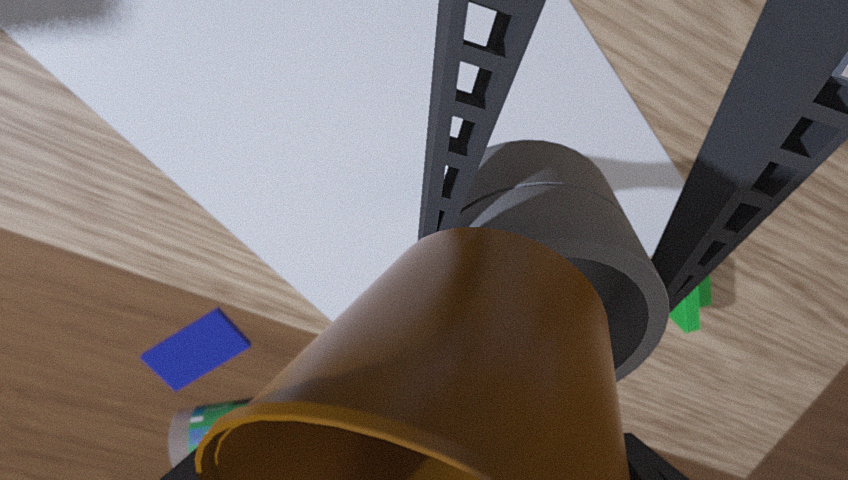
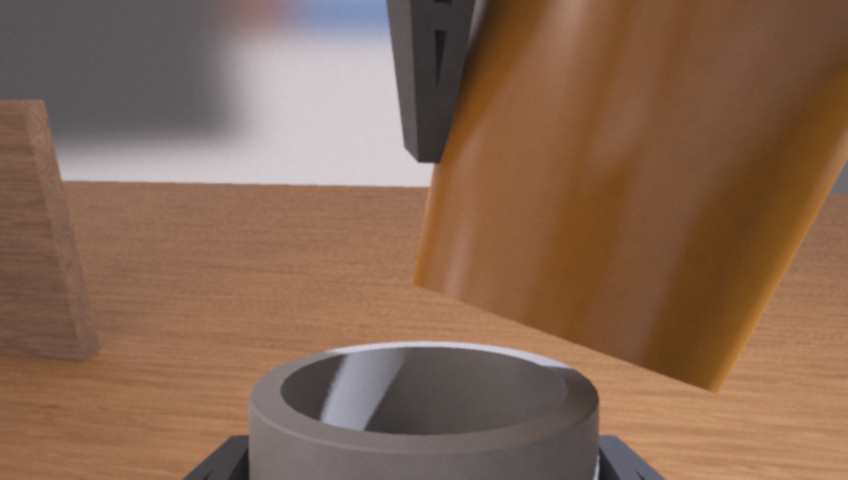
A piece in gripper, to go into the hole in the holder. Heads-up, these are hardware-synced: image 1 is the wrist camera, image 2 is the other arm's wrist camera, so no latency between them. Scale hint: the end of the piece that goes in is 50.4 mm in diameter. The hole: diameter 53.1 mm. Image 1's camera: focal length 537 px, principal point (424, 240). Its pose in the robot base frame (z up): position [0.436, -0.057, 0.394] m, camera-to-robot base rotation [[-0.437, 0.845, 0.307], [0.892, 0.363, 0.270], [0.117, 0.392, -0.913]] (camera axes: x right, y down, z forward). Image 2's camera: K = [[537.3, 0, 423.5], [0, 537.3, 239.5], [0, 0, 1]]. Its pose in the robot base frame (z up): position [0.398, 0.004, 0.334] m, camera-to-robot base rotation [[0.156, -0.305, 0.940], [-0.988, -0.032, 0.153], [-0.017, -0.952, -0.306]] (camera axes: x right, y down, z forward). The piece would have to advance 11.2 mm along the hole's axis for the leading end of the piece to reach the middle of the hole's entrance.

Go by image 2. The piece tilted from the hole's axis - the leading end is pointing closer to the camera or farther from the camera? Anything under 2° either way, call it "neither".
Closer

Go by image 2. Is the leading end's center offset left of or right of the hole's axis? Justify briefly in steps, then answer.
Leading end at (553, 334), hole at (424, 379)
Gap along the axis ≈ 11.2 mm
Pushed straight in, it lands at (552, 400)
Its miss has a component of 128.5 px right
Scale that way ≈ 5.59 px/mm
Offset = 128.5 / 5.59 = 23.0 mm
=> Right

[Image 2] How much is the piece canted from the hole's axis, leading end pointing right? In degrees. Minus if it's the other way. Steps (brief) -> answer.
Leading end at (553, 334)
50 mm back along its center line: (644, 62)
If it were straight, that would be at (556, 32)
The difference has a component of 98.1 px right
At about 6.07 px/mm, that's 98.1 / 6.07 = 16.2 mm
Its back end leans asin(16.2 / 50) = 19° that way, so its leading end points left
=> -19

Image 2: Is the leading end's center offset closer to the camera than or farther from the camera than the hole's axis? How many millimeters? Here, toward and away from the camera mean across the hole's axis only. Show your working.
Image 2: leading end at (553, 334), hole at (424, 379)
Image 1: leading end at (492, 318), hole at (546, 334)
Let g be the gap along the axis, d the offset away from image 2's camera, and s the offset to the right in image 2
s ≈ 23.0 mm
In image 2 it looks 7.3 mm out along the axis: 0.96 g + 0.29 d - 0.03 s = 7.3
In image 1 it looks -10.8 mm across the axis (right is positive): -0.67 d - 0.74 s = -10.8
Solving: g = 11.1 mm, d = -9.3 mm
=> Closer, 9.3 mm
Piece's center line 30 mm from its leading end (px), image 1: (452, 429)
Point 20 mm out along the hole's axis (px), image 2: (424, 274)
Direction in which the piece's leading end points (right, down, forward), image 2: [-0.34, 0.94, -0.08]
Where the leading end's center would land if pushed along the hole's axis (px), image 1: (486, 284)

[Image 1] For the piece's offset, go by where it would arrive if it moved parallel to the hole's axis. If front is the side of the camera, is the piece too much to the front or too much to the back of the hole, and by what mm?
Too much to the front, 21.7 mm.

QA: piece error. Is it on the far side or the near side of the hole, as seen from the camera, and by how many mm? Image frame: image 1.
Near side, 21.7 mm

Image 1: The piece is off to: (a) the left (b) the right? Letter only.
a

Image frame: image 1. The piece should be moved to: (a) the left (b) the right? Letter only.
b
